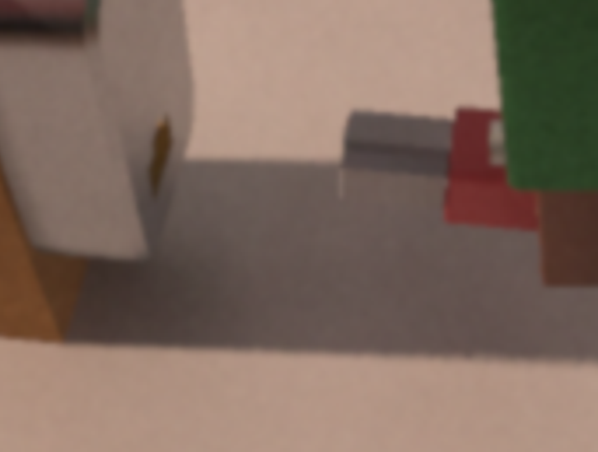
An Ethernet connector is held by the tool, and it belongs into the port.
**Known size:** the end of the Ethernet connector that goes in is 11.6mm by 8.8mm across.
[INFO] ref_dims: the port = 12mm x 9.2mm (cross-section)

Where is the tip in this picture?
(345, 153)

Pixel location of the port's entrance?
(160, 156)

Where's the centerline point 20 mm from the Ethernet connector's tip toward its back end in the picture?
(484, 167)

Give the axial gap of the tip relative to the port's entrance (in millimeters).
28 mm

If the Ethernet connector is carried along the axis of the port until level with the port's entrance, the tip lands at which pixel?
(158, 139)

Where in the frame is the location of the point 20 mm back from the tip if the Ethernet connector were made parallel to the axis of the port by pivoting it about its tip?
(484, 167)

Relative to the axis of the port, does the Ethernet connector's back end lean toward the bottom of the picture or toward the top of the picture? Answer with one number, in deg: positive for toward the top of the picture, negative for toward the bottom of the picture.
0
